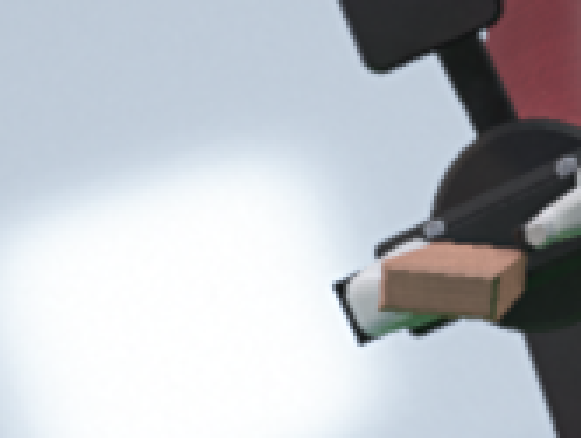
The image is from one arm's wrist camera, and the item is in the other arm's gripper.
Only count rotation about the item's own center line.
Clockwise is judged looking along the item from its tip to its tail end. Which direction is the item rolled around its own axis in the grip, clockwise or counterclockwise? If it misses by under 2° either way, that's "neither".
Clockwise

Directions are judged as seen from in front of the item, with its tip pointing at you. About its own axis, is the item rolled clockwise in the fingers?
Yes

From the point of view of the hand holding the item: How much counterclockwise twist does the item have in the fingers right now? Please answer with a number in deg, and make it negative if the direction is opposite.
+29
